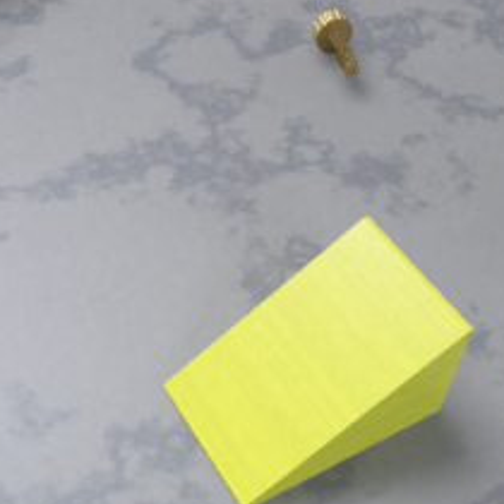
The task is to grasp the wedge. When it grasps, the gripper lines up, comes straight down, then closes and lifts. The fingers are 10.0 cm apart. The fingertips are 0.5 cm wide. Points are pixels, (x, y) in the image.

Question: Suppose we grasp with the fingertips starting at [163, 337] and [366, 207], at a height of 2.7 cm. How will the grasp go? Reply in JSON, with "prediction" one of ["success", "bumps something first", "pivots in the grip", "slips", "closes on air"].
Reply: {"prediction": "closes on air"}
